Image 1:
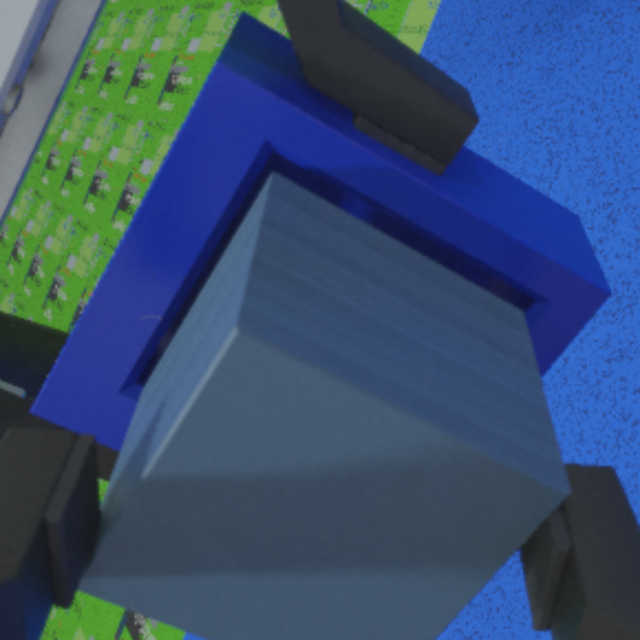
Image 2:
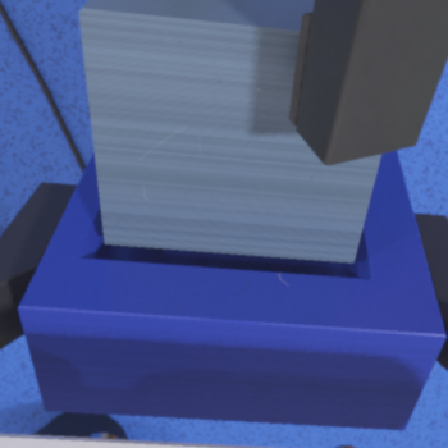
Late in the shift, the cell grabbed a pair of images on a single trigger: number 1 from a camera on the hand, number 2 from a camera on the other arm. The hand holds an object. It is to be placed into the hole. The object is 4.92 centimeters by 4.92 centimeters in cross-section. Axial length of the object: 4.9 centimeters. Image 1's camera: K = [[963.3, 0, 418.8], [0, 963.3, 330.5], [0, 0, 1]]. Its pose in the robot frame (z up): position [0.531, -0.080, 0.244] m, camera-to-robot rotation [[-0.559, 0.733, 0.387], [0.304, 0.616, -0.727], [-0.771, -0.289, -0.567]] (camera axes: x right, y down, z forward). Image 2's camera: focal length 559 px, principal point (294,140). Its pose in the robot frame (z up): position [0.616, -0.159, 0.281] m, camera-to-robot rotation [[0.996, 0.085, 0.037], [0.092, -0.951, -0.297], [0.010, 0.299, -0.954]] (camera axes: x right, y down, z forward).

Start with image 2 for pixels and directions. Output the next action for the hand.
It's lined up and straight, so push it straight in.
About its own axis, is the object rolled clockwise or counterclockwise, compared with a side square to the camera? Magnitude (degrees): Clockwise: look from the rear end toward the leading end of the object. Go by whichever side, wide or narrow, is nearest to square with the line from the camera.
1° clockwise
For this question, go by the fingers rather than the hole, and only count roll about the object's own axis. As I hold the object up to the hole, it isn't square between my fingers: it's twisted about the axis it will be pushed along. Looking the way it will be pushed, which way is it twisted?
Clockwise
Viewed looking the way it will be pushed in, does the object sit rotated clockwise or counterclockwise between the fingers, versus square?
clockwise
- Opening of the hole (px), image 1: (332,348)
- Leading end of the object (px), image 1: (330,349)
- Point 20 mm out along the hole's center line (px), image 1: (327,414)
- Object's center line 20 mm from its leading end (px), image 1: (325,416)
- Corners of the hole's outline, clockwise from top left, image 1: (271,154), (538,305), (380,503), (132,389)
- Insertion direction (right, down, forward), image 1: [-0.04, -0.52, 0.86]
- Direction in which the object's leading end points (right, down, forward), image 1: [-0.04, -0.52, 0.86]
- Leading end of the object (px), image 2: (240,177)
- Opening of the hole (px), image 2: (238,177)
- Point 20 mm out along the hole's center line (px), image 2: (244,104)
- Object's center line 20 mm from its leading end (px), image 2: (245,104)
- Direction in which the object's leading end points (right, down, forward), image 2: [-0.11, 0.81, 0.57]
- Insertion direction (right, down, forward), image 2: [-0.11, 0.81, 0.57]
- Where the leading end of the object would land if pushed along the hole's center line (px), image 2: (240,177)
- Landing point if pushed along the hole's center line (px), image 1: (330,349)
